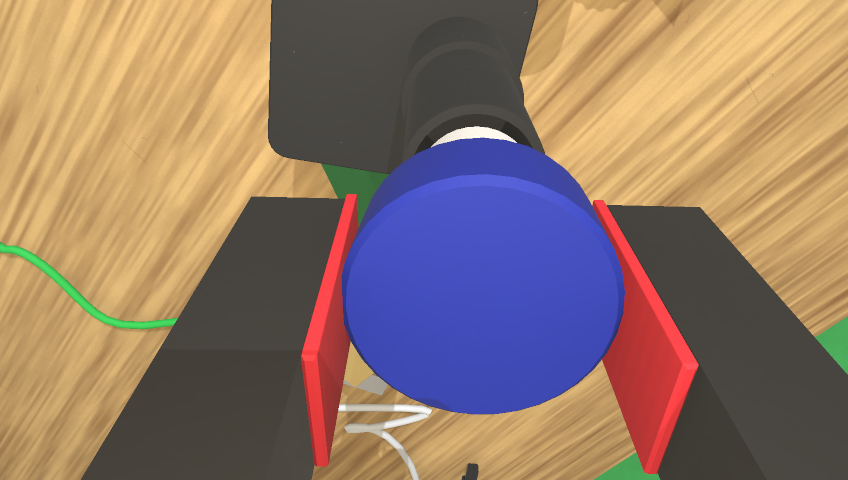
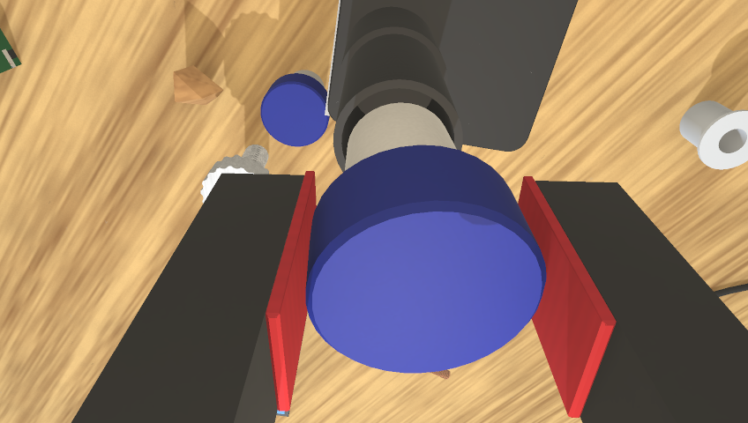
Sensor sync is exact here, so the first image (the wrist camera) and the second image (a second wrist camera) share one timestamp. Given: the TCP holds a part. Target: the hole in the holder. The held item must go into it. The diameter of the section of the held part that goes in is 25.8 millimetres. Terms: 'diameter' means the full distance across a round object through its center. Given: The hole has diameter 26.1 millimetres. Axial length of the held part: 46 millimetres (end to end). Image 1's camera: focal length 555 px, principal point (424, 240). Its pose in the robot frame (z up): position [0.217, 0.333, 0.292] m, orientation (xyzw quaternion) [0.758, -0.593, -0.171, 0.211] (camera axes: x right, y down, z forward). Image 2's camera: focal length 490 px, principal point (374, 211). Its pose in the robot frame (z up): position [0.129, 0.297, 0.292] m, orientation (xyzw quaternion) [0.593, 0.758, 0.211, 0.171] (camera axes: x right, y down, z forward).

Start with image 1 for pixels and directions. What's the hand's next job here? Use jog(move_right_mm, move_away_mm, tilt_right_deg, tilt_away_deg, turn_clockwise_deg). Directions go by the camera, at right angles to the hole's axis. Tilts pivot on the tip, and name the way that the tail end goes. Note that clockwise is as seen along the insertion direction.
jog(0.0, 0.0, 3, 6, 0)
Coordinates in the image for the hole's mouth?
(473, 175)
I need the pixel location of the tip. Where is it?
(475, 183)
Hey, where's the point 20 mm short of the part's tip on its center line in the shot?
(476, 225)
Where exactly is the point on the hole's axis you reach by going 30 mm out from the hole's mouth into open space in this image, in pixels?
(486, 254)
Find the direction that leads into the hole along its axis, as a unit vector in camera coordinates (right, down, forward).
[0.01, -0.52, 0.85]
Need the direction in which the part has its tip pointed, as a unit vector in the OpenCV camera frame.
[0.07, -0.44, 0.89]
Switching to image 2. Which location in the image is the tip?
(398, 150)
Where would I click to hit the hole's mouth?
(397, 143)
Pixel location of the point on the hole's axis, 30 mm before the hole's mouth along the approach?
(403, 211)
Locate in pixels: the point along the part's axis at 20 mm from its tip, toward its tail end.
(408, 201)
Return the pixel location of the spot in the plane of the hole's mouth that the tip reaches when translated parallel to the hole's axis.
(397, 143)
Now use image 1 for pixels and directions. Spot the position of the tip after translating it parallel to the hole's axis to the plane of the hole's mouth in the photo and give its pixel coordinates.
(473, 175)
